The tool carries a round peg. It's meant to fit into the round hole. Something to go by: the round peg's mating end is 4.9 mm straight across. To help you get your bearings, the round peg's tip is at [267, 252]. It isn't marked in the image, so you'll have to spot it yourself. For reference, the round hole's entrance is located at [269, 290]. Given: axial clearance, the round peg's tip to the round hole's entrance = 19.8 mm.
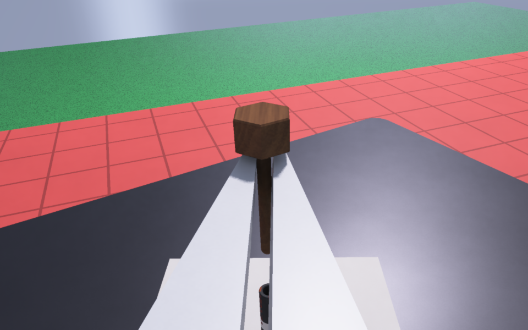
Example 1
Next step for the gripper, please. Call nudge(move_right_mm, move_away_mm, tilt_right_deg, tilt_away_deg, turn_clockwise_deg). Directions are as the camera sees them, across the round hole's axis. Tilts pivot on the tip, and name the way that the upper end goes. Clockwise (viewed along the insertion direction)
nudge(0.1, -0.1, 0, 0, 0)
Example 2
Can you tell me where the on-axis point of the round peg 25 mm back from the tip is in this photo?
[265, 198]
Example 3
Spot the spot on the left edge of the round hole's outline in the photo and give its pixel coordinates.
[262, 290]
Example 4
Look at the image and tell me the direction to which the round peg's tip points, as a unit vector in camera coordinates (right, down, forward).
[0.04, 0.87, 0.49]
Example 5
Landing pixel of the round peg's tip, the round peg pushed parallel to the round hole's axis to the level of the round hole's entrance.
[269, 290]
